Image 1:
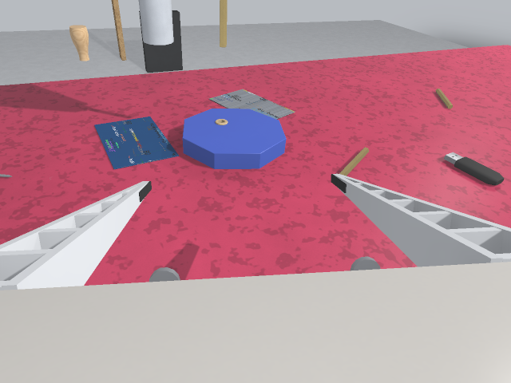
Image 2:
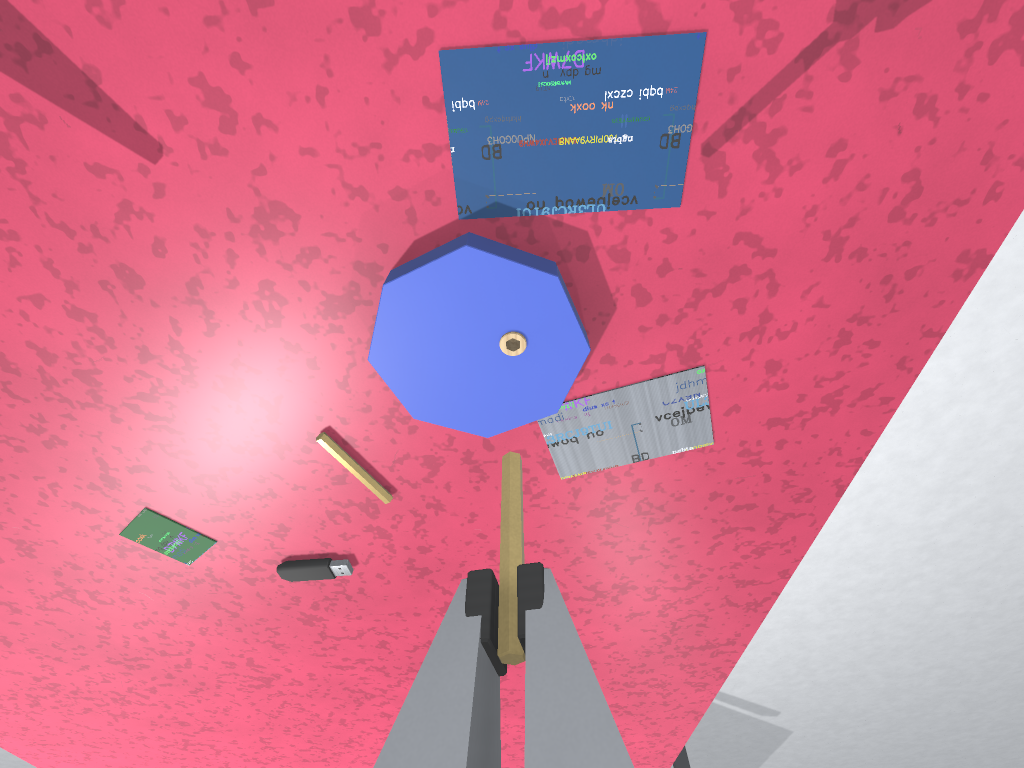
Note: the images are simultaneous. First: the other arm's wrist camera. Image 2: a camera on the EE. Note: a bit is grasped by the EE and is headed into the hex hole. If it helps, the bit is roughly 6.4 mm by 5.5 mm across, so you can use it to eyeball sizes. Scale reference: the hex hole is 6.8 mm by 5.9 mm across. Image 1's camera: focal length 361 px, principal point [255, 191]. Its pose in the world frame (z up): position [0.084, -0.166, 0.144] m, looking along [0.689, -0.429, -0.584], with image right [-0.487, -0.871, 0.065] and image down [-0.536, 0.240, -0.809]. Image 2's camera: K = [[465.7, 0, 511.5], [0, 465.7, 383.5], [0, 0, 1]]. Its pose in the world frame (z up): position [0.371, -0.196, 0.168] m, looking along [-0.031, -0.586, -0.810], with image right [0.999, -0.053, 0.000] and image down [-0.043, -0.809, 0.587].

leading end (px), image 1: [222, 46]
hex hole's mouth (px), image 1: [221, 121]
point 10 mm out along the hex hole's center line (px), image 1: [221, 111]
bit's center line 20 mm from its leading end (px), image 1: [223, 20]
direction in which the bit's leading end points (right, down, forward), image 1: [-0.06, 0.81, 0.58]
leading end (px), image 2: [512, 457]
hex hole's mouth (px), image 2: [513, 344]
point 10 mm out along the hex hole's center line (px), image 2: [513, 357]
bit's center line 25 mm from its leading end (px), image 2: [512, 525]
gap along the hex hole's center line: 66.7 mm
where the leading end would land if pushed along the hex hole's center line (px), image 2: [512, 345]
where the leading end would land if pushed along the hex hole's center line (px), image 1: [222, 121]
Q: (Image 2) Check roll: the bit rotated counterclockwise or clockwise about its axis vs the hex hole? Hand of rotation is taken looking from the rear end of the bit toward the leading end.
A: counterclockwise
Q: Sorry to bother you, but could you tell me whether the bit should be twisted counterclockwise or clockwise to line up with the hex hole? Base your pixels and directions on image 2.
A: Clockwise
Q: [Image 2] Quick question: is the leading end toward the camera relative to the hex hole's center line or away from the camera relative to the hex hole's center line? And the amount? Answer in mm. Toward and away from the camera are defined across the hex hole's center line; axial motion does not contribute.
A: 0.4 mm away
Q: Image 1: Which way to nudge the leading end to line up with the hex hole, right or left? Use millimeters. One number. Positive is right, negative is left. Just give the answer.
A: -0.5
